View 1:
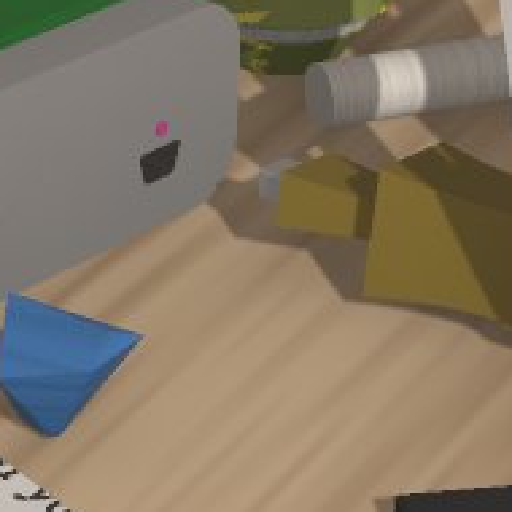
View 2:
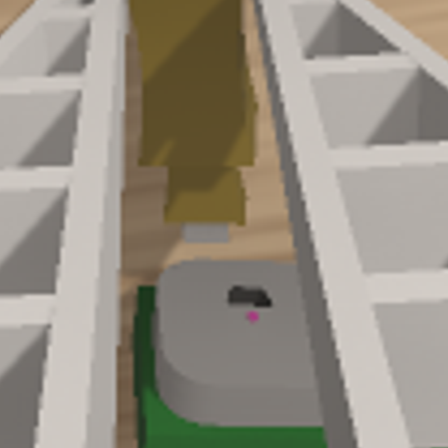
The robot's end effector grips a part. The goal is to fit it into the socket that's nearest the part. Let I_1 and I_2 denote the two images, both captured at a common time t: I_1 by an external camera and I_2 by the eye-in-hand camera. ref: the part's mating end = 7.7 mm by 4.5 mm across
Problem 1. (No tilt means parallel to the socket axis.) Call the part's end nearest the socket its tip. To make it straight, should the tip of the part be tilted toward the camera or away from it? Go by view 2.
The tip should be tilted 2° toward the camera.
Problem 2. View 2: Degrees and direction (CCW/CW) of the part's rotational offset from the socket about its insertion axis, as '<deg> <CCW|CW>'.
9 CW
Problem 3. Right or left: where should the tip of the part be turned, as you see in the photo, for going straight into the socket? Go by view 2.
left
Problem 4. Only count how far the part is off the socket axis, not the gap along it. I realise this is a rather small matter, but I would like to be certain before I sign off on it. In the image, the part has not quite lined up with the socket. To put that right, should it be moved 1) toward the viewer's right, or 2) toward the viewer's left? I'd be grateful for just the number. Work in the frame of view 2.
1
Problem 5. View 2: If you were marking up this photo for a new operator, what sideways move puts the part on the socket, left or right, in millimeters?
Right, 8.4 mm
